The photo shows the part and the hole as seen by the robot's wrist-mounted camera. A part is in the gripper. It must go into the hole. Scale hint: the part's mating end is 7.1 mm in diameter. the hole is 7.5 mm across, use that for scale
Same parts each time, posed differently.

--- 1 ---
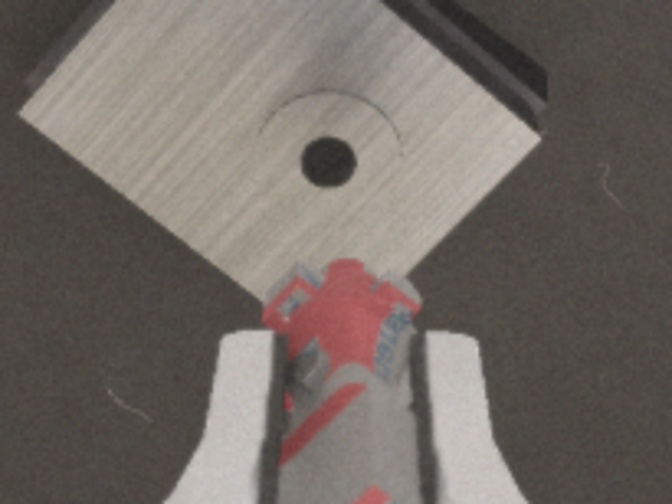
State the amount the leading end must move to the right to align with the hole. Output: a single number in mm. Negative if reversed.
-2.8

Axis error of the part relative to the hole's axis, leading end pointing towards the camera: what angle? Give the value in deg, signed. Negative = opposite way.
2
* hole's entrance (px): [328, 162]
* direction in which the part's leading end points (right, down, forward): [-0.01, -0.33, 0.94]

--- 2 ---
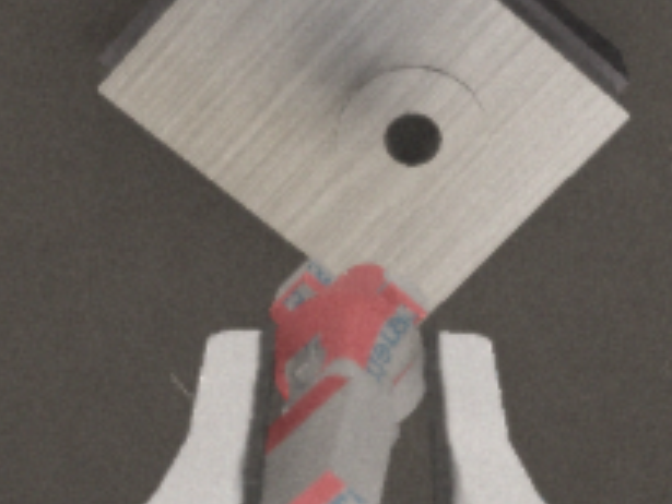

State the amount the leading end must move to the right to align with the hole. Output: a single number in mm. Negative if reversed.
6.1
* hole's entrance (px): [412, 139]
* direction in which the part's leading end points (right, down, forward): [0.14, -0.29, 0.95]

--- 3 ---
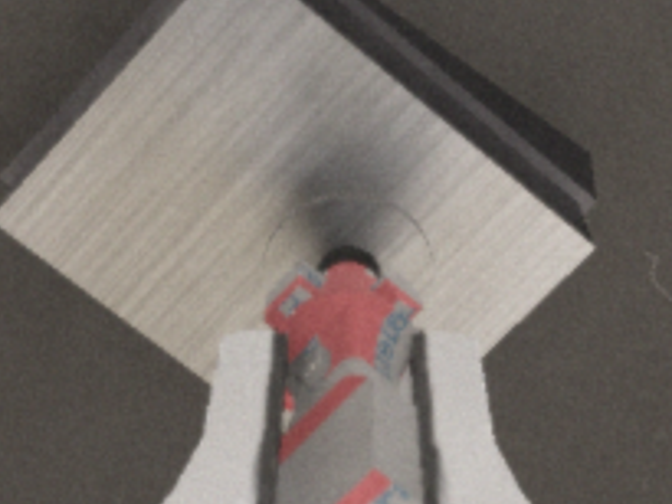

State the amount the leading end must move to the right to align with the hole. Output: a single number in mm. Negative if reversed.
0.0

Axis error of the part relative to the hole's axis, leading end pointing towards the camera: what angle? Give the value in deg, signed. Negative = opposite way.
0
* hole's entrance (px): [348, 275]
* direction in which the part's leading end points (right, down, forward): [-0.01, -0.29, 0.96]

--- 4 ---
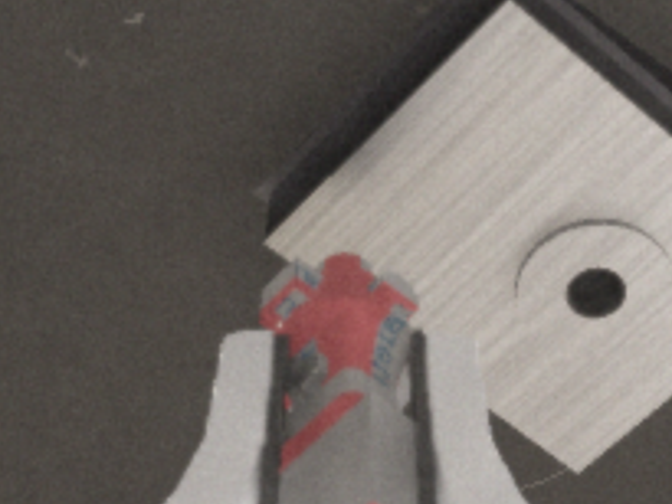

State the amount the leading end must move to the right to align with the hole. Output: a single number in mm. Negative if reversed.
28.6

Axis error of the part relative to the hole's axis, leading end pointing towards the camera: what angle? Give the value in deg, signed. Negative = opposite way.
1
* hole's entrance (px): [596, 293]
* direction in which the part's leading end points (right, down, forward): [-0.01, -0.39, 0.92]

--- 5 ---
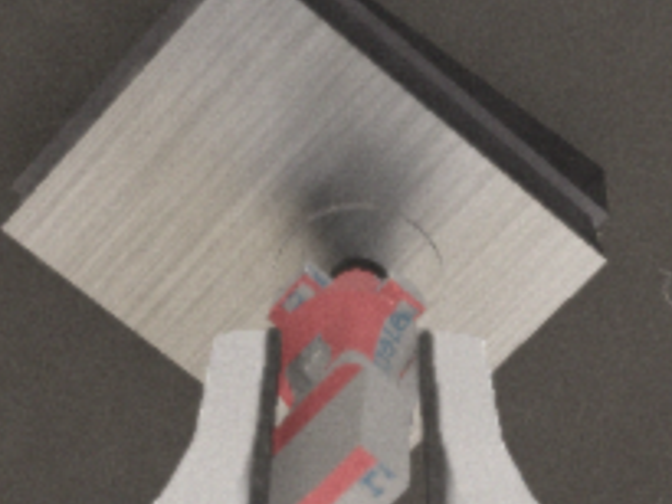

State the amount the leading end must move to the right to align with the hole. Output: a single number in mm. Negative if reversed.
0.0

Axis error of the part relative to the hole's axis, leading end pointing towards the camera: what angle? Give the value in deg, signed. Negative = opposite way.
-3
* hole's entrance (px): [358, 287]
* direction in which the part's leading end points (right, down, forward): [0.05, -0.22, 0.98]

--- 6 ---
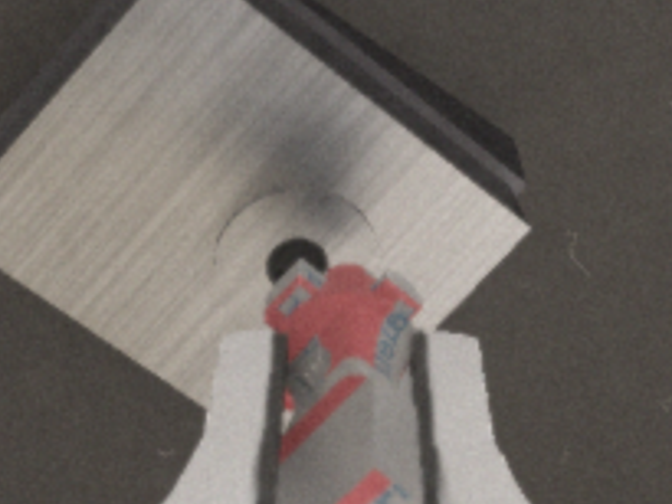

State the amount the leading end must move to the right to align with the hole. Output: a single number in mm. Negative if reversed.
-5.3

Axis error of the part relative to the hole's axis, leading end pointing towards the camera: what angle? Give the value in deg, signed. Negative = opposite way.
-1
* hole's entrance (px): [297, 266]
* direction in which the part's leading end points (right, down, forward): [-0.01, -0.29, 0.96]

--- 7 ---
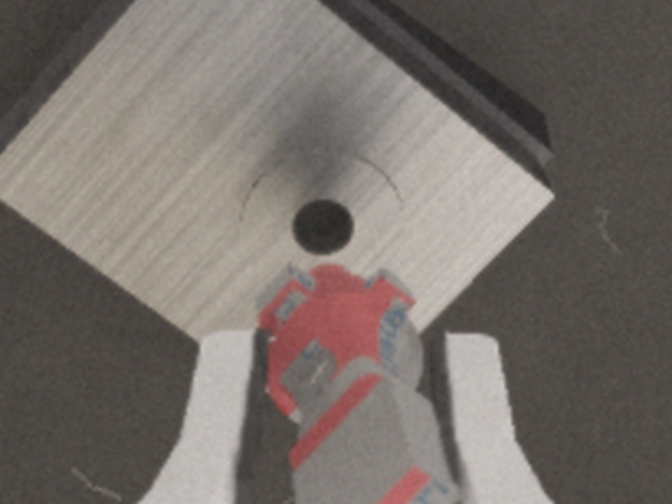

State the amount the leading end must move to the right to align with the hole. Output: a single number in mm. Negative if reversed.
-0.1

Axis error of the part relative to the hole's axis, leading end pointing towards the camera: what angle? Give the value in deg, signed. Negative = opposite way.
0
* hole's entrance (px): [323, 227]
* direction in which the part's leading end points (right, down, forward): [-0.14, -0.29, 0.95]

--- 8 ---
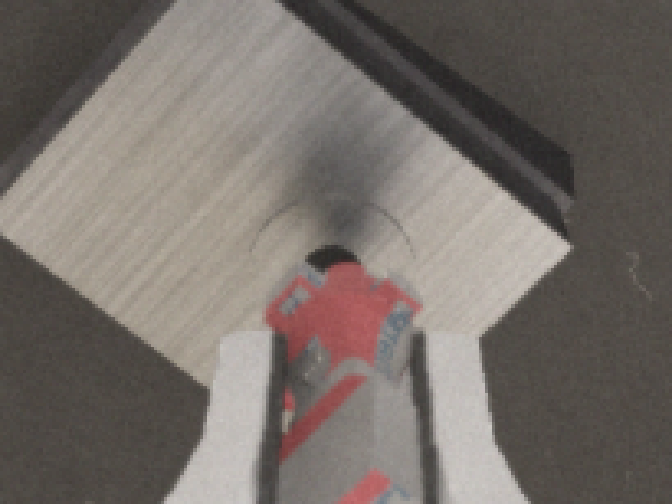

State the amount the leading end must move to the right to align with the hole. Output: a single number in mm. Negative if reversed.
-1.9

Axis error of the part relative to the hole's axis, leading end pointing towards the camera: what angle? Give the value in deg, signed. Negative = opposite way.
0
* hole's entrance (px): [331, 274]
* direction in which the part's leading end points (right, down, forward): [-0.01, -0.29, 0.96]
